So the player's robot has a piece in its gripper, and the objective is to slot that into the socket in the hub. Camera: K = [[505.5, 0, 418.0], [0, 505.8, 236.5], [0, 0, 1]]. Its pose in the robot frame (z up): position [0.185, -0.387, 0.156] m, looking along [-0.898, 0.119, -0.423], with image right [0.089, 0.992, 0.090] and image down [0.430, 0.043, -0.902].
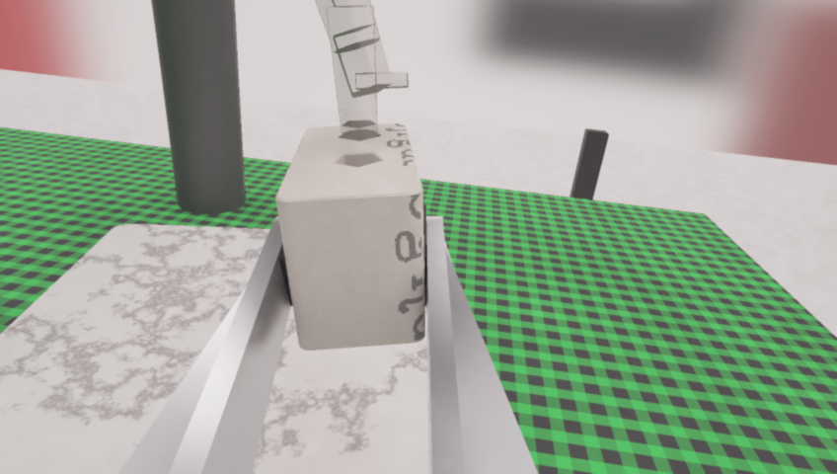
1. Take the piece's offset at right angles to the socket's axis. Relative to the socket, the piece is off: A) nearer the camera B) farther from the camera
A
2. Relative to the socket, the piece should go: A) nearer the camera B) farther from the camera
B
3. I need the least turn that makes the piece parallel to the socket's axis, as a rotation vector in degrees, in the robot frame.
[-14, -2, 0]
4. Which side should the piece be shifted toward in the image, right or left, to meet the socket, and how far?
Left, 3.9 mm
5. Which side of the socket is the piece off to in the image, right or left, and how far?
Right, 3.9 mm
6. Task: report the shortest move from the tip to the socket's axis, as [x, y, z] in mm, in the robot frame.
[-3.0, -3.9, -0.4]
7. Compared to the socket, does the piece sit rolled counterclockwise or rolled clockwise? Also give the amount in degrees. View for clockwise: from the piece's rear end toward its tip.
Counterclockwise, 19°
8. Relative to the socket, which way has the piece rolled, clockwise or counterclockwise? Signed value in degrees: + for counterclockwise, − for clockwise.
19
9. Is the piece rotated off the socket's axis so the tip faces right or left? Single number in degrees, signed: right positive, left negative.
14
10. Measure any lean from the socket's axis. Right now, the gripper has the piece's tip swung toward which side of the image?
Right
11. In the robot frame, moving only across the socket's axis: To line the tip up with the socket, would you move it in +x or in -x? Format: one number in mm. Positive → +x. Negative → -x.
-3.0
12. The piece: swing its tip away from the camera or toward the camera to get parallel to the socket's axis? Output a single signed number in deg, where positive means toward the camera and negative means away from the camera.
1
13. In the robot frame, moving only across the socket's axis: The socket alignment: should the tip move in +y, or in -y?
-y
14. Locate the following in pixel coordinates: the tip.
(370, 90)
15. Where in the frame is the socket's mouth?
(358, 158)
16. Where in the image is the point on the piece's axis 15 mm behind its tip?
(348, 17)
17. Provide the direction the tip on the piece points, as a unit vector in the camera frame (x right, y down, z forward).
[0.26, 0.84, 0.47]
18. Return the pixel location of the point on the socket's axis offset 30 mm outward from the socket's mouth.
(347, 20)
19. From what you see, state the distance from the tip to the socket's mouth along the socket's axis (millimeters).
16.2 mm
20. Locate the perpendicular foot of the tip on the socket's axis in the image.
(352, 88)
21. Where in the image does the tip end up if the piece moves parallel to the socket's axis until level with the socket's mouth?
(375, 161)
